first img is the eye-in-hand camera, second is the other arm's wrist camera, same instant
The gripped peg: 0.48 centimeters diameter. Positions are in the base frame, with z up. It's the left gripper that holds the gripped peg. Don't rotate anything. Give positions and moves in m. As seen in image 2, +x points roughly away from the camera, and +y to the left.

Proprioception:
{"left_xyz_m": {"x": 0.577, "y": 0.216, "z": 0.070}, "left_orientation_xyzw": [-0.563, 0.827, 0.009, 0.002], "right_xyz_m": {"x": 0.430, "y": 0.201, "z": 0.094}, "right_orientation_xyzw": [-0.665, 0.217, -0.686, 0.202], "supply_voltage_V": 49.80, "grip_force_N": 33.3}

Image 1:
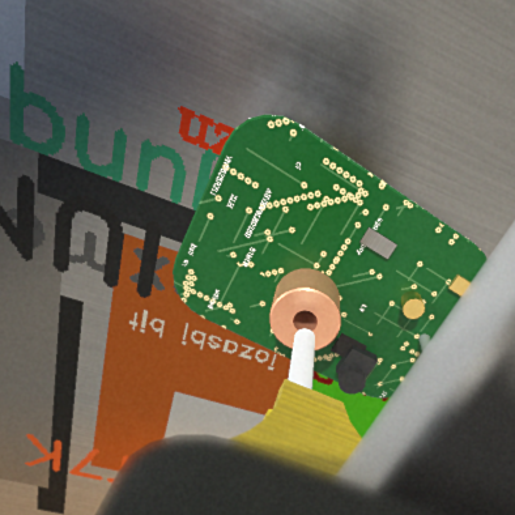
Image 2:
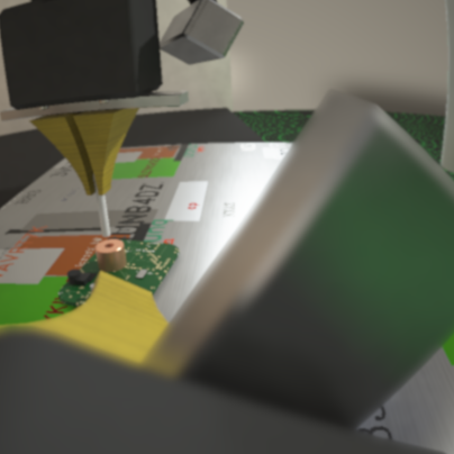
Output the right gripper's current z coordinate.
0.094 m
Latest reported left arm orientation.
[-0.563, 0.827, 0.009, 0.002]
